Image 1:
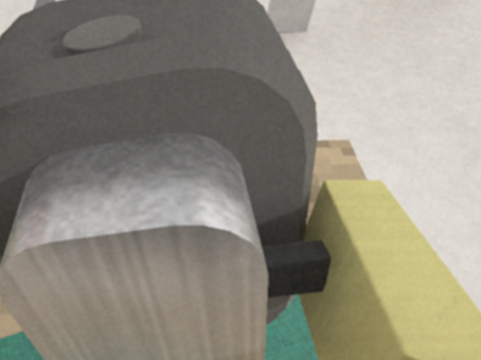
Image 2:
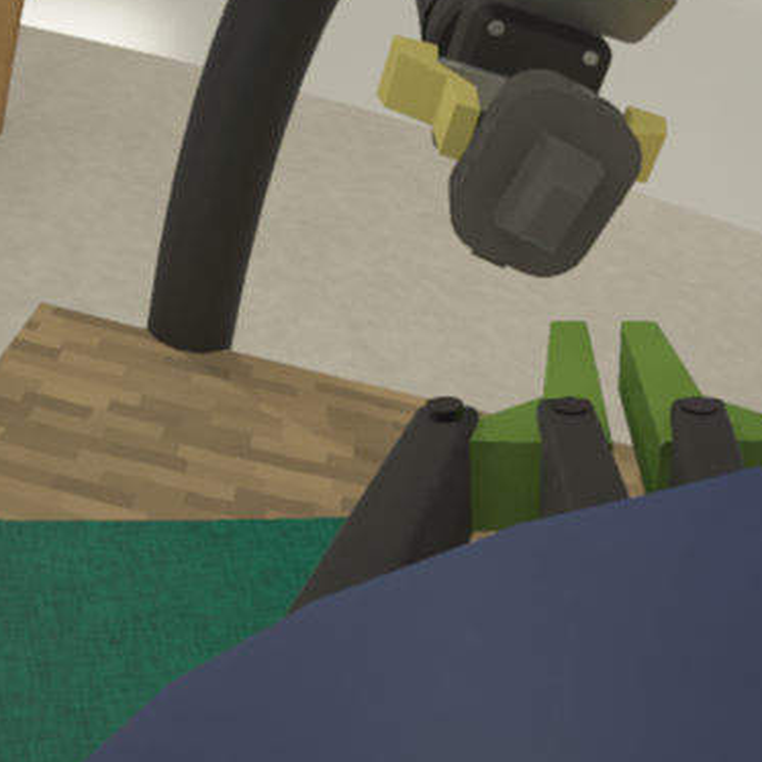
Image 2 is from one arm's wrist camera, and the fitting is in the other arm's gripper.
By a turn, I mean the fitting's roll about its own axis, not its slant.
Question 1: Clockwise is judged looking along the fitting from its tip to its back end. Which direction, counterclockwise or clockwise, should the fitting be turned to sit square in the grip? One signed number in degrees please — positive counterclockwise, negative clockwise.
11

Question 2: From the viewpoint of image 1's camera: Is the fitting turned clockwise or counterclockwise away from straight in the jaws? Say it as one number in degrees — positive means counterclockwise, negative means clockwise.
11

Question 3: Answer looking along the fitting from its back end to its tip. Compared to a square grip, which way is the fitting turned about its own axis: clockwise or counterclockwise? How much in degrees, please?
Counterclockwise, 11 degrees

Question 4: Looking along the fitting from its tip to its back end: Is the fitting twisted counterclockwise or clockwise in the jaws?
Clockwise
